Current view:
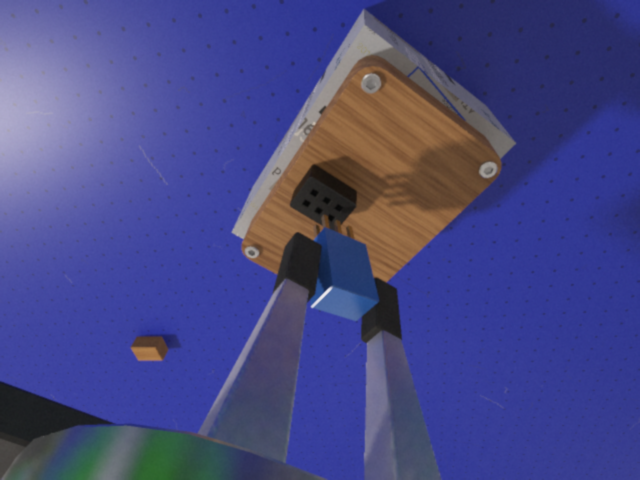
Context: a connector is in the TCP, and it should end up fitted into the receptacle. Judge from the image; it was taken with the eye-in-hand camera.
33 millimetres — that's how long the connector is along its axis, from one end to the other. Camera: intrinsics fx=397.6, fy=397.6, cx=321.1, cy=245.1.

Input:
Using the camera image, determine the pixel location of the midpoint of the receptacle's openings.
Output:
[322, 206]
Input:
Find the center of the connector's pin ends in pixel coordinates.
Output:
[332, 226]
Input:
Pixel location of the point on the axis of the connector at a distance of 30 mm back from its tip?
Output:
[344, 296]
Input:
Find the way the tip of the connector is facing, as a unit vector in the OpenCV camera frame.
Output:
[-0.09, -0.71, 0.70]
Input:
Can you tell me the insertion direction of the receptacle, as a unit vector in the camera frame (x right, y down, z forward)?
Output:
[0.08, -0.59, 0.80]
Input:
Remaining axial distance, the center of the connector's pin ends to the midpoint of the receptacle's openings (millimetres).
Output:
6.0 mm
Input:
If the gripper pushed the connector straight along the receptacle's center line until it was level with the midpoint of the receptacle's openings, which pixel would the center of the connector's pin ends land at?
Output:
[333, 217]
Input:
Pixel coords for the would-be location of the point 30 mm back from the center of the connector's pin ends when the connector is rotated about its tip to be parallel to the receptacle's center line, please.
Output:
[326, 285]
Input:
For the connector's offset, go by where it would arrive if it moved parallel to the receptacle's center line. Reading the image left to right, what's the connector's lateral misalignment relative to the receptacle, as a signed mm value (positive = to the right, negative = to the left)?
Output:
+4.4 mm
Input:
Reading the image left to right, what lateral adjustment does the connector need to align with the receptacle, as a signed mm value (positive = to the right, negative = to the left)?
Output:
-4.4 mm
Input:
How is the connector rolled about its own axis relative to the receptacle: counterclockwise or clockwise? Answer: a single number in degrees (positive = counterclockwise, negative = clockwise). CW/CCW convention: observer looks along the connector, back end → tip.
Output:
0
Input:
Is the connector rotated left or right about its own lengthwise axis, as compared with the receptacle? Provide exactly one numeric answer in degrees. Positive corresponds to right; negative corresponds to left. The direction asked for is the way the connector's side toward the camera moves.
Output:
0
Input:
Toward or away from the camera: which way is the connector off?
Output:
Away from the camera
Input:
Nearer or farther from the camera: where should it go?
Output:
nearer
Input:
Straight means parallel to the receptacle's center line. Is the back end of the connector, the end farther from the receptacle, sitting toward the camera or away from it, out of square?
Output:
Away from it
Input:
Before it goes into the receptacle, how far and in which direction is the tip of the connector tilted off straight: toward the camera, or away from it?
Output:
8° toward the camera
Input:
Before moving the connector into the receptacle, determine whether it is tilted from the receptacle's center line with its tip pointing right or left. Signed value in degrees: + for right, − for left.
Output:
-11
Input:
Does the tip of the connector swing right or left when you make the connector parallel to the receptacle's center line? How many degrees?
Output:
right, 11 degrees
